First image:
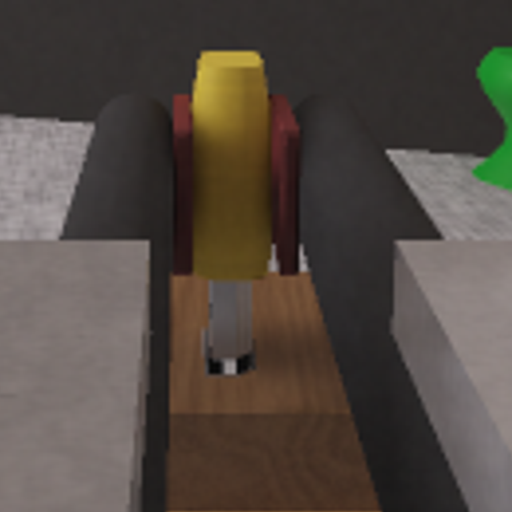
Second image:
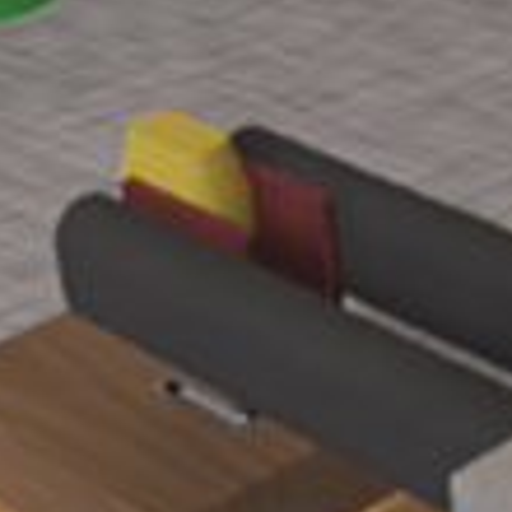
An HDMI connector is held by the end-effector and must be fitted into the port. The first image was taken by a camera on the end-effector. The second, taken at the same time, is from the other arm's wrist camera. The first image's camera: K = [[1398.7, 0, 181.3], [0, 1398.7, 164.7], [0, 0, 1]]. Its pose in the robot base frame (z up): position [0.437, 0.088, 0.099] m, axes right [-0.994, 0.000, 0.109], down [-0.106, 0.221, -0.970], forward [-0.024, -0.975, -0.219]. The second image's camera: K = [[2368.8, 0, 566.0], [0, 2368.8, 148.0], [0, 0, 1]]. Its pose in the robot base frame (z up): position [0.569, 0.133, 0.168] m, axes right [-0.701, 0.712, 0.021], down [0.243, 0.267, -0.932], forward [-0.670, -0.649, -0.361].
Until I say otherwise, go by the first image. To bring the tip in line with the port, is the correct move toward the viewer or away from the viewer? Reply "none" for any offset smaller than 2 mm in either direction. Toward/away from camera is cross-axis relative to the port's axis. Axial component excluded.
none

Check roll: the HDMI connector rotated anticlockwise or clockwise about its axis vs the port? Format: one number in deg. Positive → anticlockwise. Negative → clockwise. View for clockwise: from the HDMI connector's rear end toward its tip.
0

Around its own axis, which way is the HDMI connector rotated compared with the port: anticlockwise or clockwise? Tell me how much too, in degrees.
0°
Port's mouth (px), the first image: x=229, y=351
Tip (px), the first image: x=229, y=338
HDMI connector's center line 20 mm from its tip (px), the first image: x=230, y=163
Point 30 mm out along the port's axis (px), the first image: x=231, y=87
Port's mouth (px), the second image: x=214, y=398
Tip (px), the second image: x=213, y=387
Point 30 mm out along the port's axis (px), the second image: x=180, y=157
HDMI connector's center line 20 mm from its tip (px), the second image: x=190, y=228
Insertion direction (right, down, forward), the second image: [0.05, 0.90, 0.43]
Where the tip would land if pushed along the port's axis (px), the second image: x=215, y=399
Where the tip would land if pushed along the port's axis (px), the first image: x=229, y=352

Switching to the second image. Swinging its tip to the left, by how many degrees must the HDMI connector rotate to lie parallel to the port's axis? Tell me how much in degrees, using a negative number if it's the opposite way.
0
